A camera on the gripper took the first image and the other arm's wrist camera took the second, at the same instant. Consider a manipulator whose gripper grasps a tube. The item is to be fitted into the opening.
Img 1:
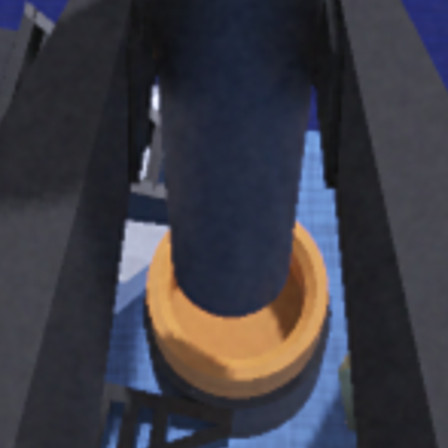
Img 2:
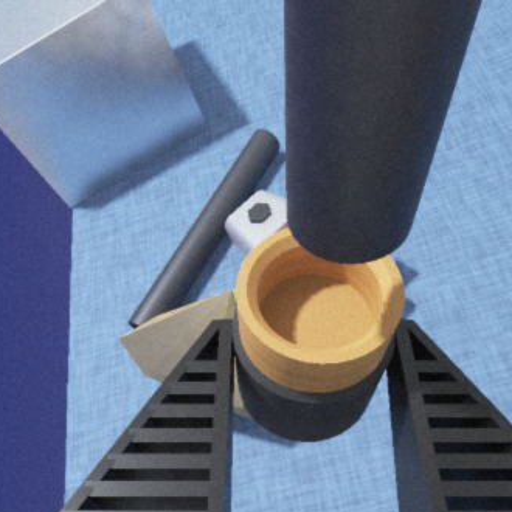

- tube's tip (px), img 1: (230, 258)
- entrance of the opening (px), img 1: (237, 285)
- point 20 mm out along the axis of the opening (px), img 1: (237, 243)
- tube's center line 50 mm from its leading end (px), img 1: (234, 99)
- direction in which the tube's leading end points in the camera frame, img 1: [0.01, 0.61, 0.79]
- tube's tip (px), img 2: (349, 213)
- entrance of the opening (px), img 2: (320, 288)
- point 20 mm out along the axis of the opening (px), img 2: (334, 205)
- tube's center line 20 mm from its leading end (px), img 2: (368, 78)
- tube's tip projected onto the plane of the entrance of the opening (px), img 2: (332, 291)
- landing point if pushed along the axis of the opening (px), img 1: (230, 297)

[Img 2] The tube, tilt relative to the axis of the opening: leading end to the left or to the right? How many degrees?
right, 3°

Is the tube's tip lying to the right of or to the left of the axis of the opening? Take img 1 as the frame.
left

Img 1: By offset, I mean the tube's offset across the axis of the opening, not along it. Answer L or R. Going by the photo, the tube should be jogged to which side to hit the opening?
R
